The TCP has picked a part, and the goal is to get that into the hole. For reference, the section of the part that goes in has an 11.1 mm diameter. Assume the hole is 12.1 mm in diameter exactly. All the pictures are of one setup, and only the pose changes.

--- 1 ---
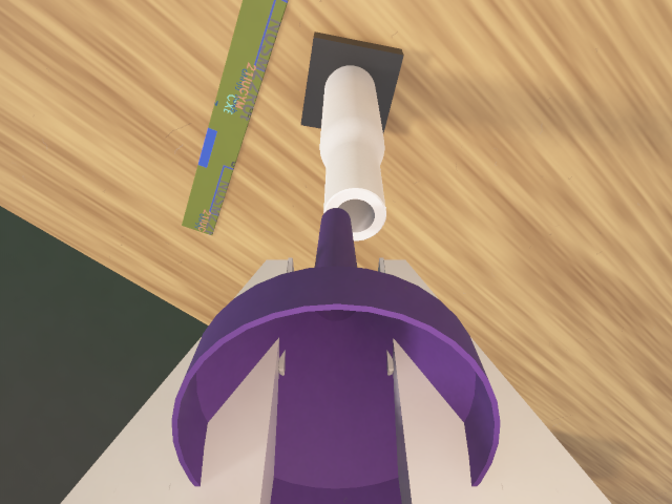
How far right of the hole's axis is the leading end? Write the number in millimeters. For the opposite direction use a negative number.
-6
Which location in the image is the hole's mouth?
[354, 216]
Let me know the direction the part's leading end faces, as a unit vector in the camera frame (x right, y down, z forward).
[0.00, -0.43, 0.90]
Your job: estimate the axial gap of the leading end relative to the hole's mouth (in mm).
3 mm

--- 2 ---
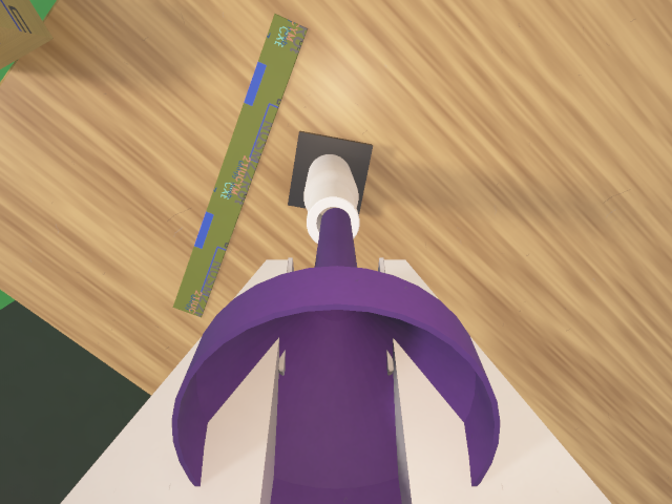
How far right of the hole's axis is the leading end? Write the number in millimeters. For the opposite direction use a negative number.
0
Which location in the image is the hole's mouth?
[333, 223]
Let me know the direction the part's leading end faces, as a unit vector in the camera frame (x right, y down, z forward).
[0.00, -0.43, 0.90]
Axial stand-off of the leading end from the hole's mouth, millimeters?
Can't tell exactly when looking along the axis: about 21 to 39 mm. A side view would settle it.
